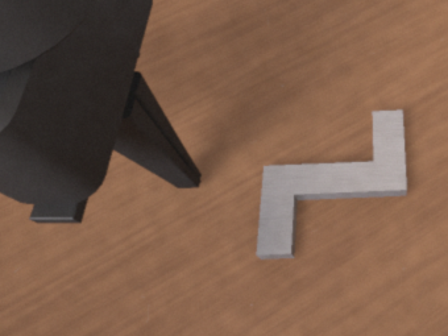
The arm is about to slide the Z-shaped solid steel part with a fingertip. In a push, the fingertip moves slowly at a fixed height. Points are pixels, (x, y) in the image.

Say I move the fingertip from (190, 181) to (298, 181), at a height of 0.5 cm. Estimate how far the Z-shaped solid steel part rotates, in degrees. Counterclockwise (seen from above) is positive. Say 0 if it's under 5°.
0
